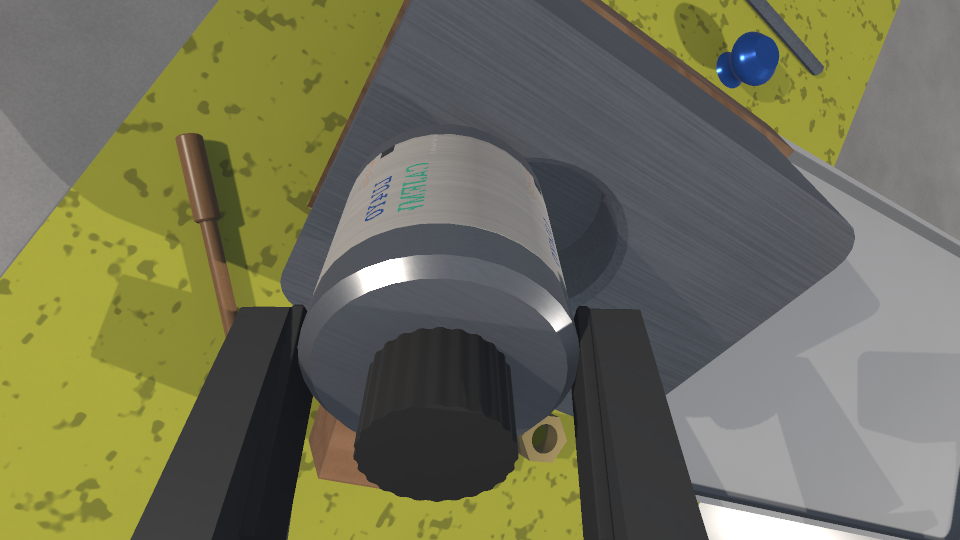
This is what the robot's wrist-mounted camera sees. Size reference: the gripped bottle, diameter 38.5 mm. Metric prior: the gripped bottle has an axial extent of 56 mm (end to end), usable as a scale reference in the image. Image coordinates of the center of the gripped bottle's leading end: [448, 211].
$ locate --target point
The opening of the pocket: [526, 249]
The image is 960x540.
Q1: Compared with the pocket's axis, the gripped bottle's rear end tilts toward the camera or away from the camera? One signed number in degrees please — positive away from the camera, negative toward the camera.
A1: -2.6
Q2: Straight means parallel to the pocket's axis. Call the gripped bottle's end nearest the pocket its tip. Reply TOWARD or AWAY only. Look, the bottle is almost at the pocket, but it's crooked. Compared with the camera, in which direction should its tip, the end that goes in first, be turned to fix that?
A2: TOWARD
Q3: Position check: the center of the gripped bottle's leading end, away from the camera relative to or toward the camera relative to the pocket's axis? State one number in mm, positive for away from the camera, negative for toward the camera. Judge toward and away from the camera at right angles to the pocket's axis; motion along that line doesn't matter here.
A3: -15.5
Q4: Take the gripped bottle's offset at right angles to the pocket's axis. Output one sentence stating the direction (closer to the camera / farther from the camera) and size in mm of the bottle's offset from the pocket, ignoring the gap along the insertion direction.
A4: The bottle is 15.5 mm closer to the camera.
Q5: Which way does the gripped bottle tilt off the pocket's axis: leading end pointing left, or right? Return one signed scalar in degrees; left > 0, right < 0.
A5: 1.5
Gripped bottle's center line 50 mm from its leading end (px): [438, 413]
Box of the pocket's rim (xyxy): [434, 167, 619, 314]
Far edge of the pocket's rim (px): [524, 315]
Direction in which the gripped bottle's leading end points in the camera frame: [-0.03, -0.60, 0.80]
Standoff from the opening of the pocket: 7.2 mm
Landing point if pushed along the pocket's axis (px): [449, 193]
